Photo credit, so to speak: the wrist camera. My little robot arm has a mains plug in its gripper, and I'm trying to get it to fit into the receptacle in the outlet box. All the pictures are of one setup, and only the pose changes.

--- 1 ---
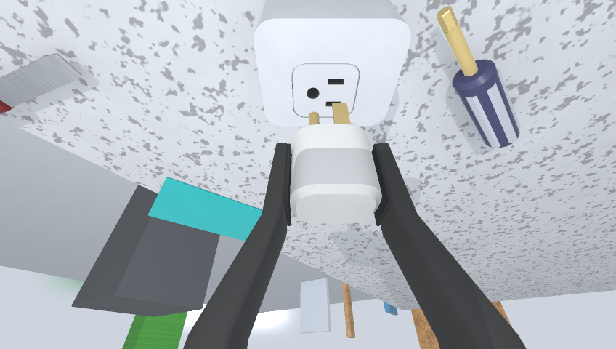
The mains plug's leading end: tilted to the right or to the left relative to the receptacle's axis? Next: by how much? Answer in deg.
0 degrees
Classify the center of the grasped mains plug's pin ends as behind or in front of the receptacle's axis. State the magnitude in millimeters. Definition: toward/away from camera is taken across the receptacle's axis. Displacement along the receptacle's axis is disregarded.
0.0 mm
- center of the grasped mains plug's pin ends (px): (326, 115)
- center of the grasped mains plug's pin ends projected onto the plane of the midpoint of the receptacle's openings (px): (324, 93)

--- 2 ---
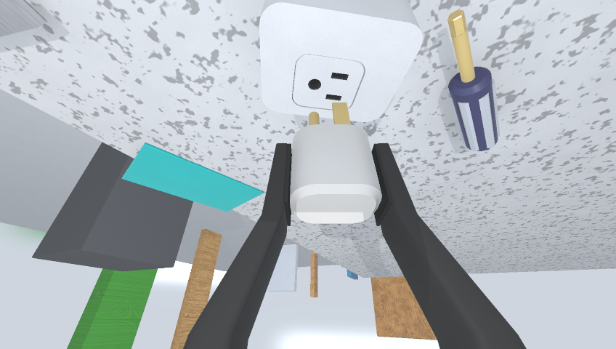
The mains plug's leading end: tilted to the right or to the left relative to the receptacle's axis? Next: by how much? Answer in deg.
left, 2 degrees
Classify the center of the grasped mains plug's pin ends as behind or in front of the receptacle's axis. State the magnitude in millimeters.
behind, 1.8 mm
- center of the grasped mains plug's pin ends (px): (326, 115)
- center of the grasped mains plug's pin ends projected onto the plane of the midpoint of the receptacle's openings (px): (325, 89)

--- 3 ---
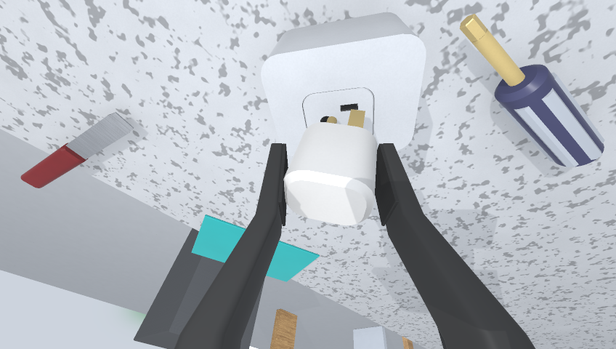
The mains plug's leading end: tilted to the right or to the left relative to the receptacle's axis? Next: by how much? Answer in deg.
right, 9 degrees
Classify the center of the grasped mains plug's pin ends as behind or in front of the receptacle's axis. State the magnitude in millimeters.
in front, 0.9 mm
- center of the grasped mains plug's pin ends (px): (344, 121)
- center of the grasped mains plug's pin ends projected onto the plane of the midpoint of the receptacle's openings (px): (344, 118)

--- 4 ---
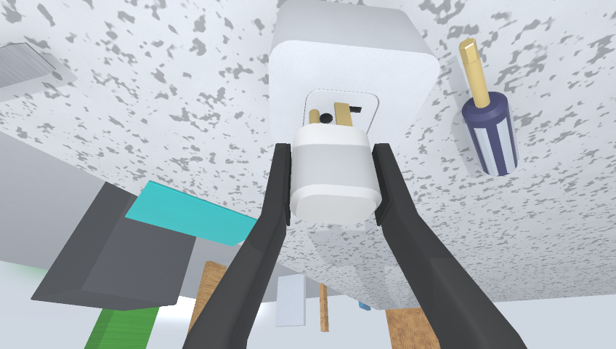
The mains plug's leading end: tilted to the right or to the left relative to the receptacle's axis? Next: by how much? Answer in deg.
0 degrees
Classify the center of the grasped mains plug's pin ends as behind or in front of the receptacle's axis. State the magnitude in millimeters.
in front, 4.3 mm
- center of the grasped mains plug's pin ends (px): (326, 114)
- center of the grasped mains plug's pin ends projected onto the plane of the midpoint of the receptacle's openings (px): (326, 113)
